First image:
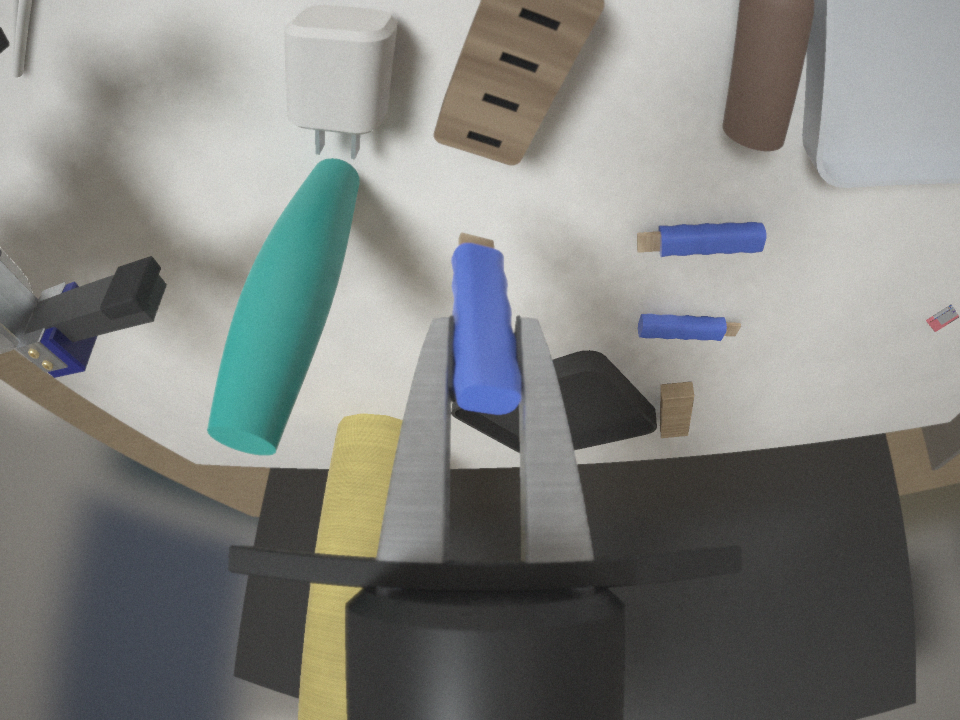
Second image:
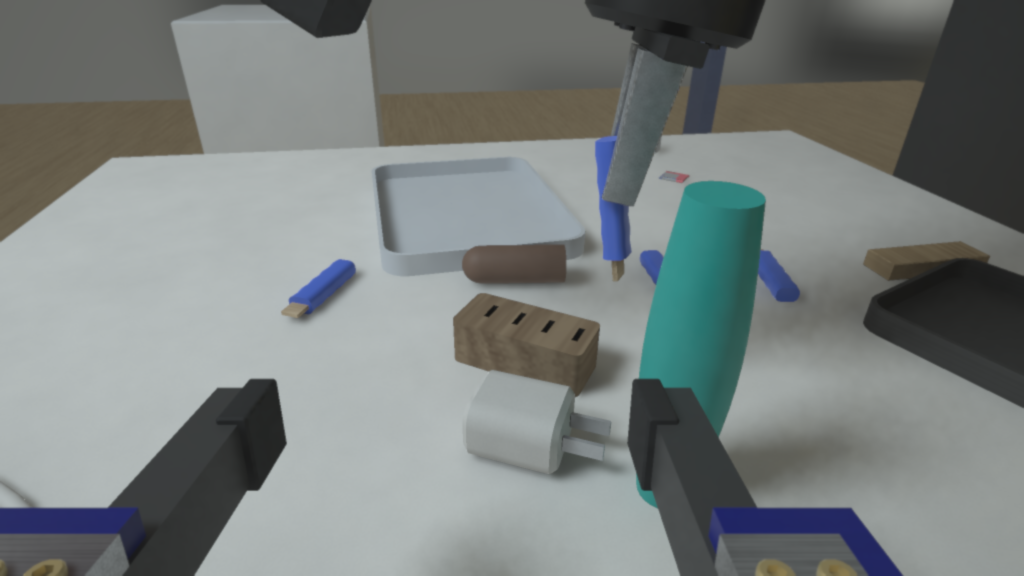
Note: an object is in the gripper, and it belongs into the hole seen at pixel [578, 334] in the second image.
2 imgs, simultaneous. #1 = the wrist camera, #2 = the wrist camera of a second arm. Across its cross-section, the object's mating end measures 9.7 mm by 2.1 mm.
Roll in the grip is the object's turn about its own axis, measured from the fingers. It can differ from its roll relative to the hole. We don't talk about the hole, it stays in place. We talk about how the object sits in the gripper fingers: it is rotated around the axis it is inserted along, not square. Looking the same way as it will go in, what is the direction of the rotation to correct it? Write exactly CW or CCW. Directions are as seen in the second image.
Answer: CCW
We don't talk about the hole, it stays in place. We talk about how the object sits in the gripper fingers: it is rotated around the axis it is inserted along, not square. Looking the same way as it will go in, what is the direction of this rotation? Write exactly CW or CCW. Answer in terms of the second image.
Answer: CW
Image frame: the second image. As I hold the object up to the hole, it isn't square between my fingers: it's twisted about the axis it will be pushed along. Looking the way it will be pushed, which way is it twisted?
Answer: Clockwise
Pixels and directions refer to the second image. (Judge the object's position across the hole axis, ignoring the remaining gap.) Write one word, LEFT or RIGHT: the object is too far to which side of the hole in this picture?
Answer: RIGHT
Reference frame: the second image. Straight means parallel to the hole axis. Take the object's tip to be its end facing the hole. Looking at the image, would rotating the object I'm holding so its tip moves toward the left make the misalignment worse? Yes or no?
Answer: No
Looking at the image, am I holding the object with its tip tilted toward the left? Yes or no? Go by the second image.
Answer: No
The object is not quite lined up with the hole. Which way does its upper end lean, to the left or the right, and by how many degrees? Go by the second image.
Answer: To the left, 9°
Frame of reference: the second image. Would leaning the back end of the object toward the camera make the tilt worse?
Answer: No
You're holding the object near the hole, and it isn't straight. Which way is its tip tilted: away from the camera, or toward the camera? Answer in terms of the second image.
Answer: toward
